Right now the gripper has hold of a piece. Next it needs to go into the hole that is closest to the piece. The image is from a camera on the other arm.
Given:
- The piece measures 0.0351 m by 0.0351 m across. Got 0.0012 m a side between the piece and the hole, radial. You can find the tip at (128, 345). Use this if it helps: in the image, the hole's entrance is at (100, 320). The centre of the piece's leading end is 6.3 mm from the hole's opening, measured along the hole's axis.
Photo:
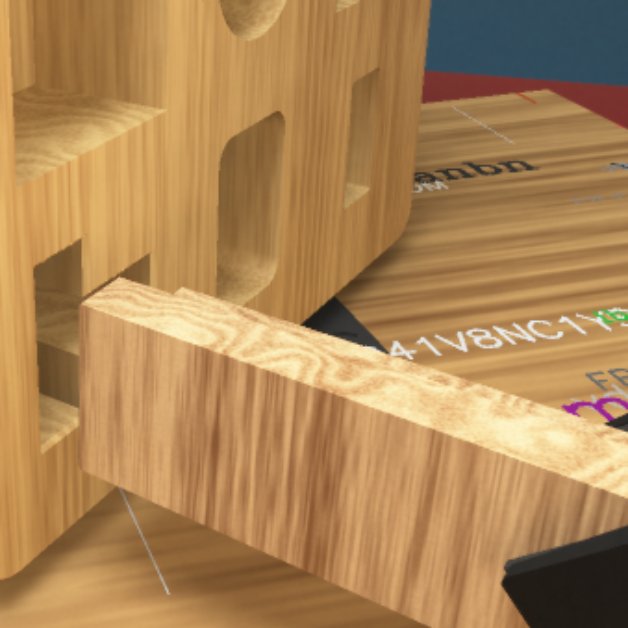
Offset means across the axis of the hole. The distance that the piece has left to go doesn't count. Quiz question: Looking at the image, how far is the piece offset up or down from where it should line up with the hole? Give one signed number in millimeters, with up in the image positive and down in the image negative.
-2.9 mm
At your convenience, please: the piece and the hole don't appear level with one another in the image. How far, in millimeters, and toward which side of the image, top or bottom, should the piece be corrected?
Toward the top, 2.9 mm
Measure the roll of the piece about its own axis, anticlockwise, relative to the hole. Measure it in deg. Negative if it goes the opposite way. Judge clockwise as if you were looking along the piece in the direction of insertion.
0.0
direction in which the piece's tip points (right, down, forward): [-0.79, -0.25, 0.57]
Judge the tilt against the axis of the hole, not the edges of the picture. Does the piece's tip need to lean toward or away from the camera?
It needs to lean away from the camera.
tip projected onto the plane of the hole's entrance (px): (101, 336)
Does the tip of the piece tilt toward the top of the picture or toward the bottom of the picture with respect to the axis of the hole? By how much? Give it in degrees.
1.0° up
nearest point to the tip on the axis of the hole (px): (127, 329)
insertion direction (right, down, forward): [-0.78, -0.22, 0.59]
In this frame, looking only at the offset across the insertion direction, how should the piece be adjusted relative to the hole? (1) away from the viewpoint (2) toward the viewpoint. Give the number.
2
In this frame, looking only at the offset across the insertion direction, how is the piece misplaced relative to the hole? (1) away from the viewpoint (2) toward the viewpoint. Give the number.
1
